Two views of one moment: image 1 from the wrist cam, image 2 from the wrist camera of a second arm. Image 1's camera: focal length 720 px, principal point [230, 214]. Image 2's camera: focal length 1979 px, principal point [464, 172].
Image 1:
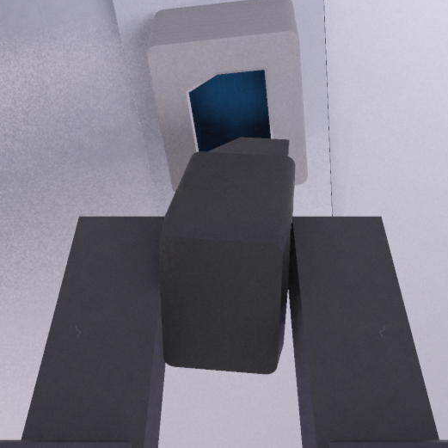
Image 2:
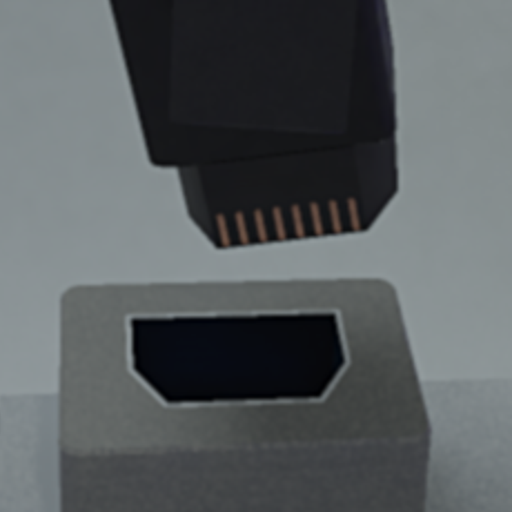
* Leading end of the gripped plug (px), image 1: [247, 188]
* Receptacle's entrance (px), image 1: [231, 120]
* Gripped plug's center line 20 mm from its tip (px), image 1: [235, 241]
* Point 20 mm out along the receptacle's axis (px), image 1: [231, 180]
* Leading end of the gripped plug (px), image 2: [294, 196]
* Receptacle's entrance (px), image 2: [239, 357]
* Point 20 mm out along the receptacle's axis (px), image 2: [244, 173]
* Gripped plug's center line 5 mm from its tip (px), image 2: [285, 152]
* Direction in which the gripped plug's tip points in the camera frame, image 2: [0.11, 0.81, 0.58]
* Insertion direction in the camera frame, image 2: [-0.08, 0.87, 0.48]
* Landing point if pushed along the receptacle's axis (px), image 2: [288, 341]
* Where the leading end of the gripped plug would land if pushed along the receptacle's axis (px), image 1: [246, 141]
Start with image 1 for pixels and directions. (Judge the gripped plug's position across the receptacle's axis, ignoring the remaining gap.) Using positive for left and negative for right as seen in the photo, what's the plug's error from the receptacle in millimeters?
-2.8 mm
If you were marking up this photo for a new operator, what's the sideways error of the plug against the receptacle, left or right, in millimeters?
Right, 2.8 mm
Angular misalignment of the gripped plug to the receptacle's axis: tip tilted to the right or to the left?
Right
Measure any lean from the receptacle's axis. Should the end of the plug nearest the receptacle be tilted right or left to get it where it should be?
left
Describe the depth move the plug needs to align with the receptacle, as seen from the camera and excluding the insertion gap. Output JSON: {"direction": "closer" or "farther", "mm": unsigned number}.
{"direction": "closer", "mm": 4.6}
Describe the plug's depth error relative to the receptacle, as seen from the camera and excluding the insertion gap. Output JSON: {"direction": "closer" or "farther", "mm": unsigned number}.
{"direction": "farther", "mm": 4.6}
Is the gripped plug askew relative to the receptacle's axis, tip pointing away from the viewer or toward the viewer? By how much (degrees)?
11° away
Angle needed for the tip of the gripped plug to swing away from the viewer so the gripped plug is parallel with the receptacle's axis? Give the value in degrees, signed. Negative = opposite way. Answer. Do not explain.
-11
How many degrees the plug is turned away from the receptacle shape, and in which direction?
7° clockwise
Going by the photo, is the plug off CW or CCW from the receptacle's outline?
It's off 7° CW.
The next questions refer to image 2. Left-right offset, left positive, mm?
-4.6 mm
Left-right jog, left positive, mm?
4.6 mm
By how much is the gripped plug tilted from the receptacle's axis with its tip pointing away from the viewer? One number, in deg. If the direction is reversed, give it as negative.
+6
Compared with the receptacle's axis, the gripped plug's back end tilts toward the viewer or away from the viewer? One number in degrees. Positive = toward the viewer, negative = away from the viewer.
+6
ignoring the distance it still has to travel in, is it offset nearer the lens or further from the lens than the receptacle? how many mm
further from the lens, 2.8 mm
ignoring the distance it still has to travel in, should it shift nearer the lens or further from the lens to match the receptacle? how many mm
nearer the lens, 2.8 mm
